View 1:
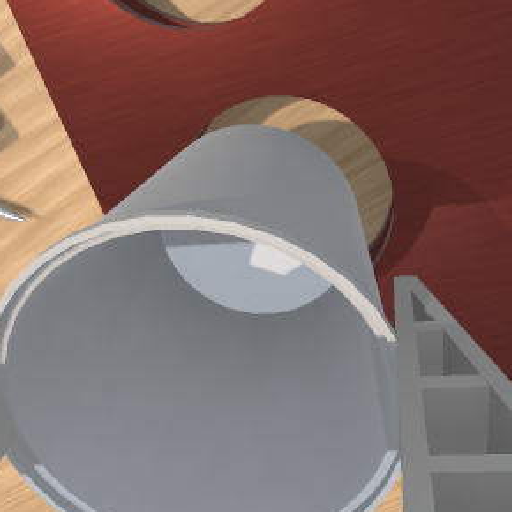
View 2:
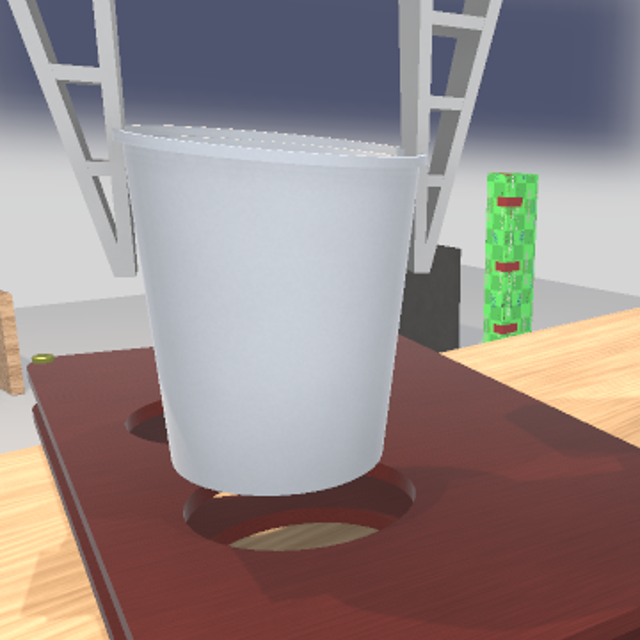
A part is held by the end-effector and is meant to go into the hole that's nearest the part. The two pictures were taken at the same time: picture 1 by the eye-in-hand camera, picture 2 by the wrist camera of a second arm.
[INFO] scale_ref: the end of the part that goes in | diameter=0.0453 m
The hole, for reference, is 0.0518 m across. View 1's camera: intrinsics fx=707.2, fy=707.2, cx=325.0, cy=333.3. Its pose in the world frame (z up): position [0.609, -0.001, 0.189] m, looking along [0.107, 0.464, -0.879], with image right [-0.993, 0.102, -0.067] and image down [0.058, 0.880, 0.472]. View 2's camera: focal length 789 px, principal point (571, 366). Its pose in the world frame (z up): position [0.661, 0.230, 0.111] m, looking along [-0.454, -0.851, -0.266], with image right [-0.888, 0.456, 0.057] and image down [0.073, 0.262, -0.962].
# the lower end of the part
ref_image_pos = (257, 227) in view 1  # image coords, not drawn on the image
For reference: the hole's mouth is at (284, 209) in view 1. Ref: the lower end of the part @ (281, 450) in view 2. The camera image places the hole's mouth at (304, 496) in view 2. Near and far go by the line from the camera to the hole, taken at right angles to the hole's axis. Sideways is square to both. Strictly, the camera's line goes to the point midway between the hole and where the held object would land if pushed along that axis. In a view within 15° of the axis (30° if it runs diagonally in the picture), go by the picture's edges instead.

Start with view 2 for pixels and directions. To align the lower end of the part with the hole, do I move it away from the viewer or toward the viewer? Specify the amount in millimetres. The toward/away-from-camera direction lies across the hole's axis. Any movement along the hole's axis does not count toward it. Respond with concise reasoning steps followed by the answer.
View 2: tip at (281, 450), hole at (304, 496)
View 1: tip at (257, 227), hole at (284, 209)
Let g be the gap along the axis, d the offset away from view 2's camera, and s the offset to the right in view 2
s ≈ -4.6 mm
In view 2 it looks 11.0 mm out along the axis: 0.91 g + 0.42 d + 0.01 s = 11.0
In view 1 it looks 5.9 mm out along the axis: 0.33 g - 0.89 d - 0.31 s = 5.9
Solving: g = 12.3 mm, d = -0.4 mm
So: 0.4 mm away
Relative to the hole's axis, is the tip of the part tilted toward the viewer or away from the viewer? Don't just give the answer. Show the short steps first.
If it were straight, the part would be seen about 69° from end-on
It's seen about 66° from end-on
Its back end leans 69 - 66 = 3° toward the viewer, so its tip points away from the viewer
So: Away
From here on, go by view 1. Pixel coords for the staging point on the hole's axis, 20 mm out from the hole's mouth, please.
(273, 238)
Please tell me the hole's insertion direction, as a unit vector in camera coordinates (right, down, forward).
[0.07, -0.47, 0.88]
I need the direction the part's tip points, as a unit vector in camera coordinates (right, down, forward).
[0.04, -0.51, 0.86]
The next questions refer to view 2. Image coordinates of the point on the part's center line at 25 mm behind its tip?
(281, 346)
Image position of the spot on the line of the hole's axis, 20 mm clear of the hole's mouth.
(301, 417)
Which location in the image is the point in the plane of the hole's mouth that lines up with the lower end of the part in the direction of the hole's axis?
(283, 499)
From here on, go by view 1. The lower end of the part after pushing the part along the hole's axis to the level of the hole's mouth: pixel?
(265, 209)
